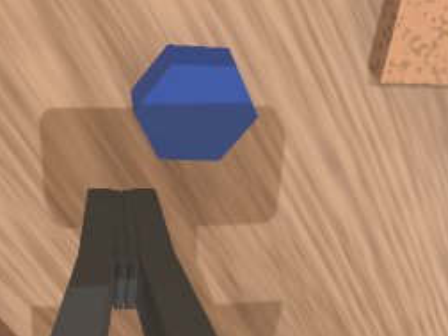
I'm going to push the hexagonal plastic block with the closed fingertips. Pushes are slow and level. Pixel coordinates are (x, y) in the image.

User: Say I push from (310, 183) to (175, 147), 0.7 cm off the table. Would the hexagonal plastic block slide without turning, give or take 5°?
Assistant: No

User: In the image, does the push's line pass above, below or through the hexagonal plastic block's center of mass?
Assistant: Below it

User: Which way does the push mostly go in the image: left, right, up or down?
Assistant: left
